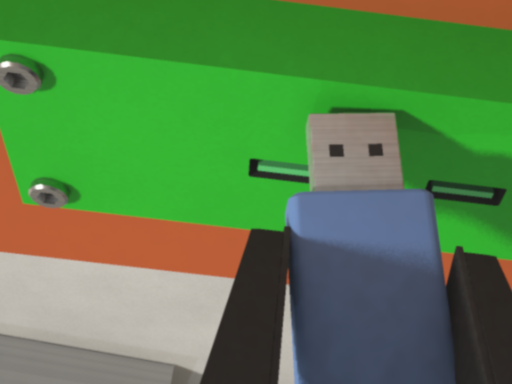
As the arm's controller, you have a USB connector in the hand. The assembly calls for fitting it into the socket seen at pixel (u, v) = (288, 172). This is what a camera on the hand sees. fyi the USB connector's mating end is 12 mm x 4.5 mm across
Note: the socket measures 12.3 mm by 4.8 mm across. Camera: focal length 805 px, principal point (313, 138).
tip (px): (350, 119)
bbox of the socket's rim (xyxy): [248, 158, 329, 185]
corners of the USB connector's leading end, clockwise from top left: (308, 112), (395, 111), (389, 125), (305, 127)
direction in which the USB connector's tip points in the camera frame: [-0.07, -0.91, 0.42]
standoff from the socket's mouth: 1.5 mm
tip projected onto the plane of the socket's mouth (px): (350, 111)
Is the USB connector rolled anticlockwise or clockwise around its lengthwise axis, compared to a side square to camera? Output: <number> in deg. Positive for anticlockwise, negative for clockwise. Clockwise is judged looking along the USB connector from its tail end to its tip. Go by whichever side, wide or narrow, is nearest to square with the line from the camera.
-11
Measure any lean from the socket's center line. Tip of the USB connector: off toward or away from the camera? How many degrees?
Toward, 14°
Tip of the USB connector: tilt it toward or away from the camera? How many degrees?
Away, 14°
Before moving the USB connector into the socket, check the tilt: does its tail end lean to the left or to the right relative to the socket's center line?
right
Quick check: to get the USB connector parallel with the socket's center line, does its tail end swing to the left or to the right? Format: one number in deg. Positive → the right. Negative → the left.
-8
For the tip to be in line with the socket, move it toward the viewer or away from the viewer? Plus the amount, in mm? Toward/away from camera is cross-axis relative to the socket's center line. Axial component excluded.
15.5 mm away
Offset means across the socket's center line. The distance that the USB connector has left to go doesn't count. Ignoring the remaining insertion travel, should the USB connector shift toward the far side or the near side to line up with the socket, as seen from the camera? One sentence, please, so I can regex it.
It should shift toward the far side.
